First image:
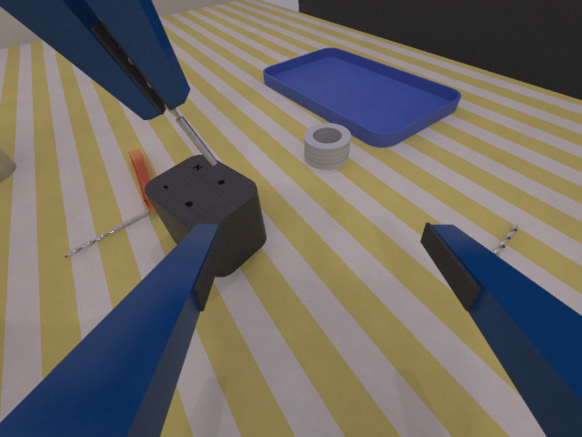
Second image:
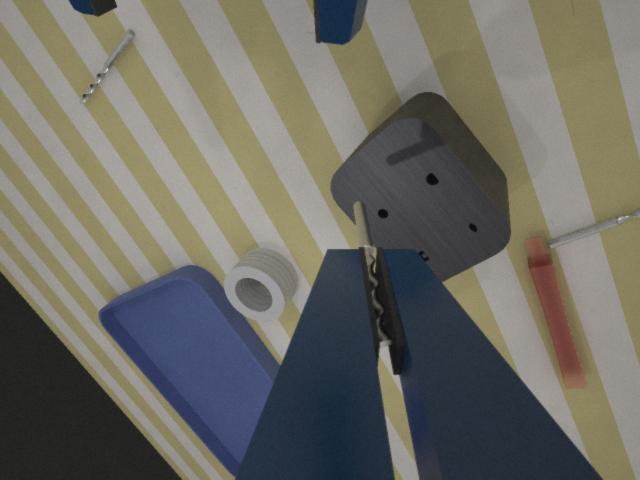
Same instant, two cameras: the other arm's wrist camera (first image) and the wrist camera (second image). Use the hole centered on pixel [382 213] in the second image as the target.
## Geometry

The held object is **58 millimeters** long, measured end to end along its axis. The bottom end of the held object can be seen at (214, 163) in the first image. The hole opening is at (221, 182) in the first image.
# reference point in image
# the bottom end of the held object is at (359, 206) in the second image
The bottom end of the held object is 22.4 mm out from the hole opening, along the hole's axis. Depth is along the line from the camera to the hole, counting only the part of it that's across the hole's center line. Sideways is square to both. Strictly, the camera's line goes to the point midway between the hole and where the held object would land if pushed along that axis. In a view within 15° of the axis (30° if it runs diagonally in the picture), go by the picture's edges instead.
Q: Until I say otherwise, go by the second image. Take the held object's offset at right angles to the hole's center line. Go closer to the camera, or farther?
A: Farther.

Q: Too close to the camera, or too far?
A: Too close.

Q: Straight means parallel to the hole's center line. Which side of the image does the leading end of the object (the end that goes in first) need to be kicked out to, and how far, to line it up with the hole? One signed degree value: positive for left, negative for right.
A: -18°

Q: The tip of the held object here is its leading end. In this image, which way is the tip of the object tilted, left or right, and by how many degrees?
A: Left, 18 degrees

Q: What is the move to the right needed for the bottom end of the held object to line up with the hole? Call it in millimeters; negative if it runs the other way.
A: 8.3

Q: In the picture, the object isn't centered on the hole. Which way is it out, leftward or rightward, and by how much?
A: Leftward, 8.3 mm

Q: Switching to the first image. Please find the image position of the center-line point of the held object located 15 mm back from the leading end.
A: (195, 138)

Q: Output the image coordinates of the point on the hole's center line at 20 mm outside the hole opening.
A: (211, 152)

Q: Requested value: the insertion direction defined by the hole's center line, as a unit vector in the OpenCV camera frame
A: [0.06, 0.67, 0.74]

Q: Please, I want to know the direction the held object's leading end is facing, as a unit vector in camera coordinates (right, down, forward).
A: [0.39, 0.60, 0.69]

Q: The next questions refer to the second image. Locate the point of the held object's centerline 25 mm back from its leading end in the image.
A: (366, 249)

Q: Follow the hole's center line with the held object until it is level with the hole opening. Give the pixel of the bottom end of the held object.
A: (375, 179)

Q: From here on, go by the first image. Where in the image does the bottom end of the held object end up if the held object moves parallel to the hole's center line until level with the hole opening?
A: (225, 197)
